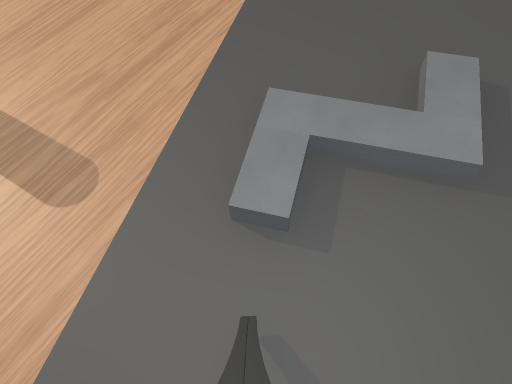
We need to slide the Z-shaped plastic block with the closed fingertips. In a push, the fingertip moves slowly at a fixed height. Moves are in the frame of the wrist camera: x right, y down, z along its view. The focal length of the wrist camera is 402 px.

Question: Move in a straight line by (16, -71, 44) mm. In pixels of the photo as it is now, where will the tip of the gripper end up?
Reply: (281, 154)

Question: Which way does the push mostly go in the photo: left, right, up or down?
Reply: up

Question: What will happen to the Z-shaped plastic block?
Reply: It slides, and turns clockwise by about 15° (seen from above).

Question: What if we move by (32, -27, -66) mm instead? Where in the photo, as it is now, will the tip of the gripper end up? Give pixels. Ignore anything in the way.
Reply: (377, 296)

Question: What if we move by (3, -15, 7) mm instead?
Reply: (255, 279)
